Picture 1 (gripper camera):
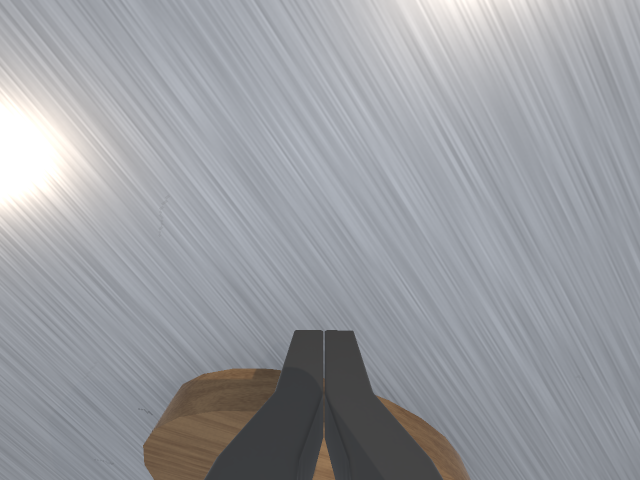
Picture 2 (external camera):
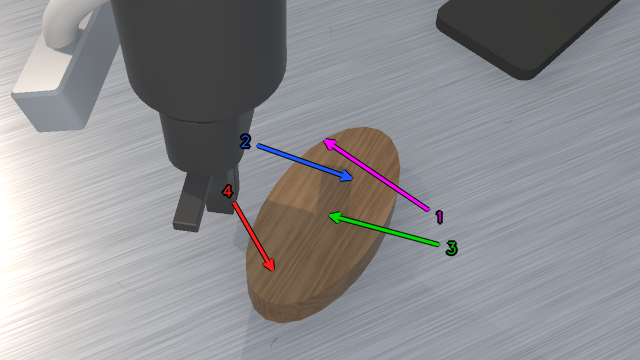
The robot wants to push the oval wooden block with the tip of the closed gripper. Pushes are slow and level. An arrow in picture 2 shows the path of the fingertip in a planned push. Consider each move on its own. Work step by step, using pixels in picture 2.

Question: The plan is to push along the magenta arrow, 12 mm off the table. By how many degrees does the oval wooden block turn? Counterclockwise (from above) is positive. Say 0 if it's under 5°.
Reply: Center of mass: (325, 219)
Path: (427, 209) to (325, 140)
Looking along the push, its line passes 37 mm right of the center of mass.
Pushing on the right turns it counterclockwise.
Answer: 42

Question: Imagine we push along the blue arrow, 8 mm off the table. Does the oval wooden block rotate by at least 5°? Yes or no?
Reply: Center of mass: (325, 219)
Path: (258, 145) to (350, 178)
Looking along the push, its line passes 30 mm left of the center of mass.
Pushing on the left turns it clockwise.
Answer: Yes
